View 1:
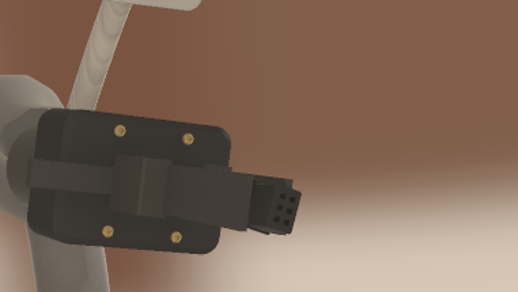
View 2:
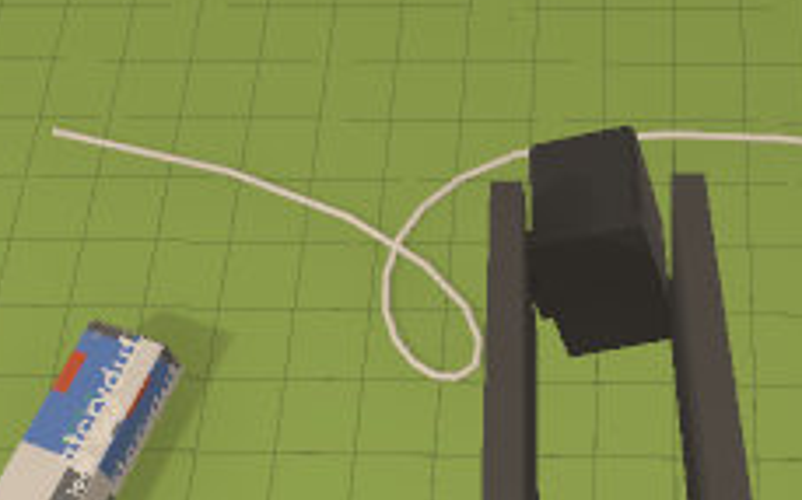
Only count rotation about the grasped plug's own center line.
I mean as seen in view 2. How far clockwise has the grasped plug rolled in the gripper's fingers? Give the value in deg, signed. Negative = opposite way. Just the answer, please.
-12
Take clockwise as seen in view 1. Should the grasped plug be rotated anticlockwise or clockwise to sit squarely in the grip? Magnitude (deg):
Anticlockwise, 12°
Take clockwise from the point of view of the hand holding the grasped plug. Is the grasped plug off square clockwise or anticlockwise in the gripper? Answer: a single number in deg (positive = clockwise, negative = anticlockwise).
-12
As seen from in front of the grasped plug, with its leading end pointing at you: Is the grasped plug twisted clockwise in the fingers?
Yes
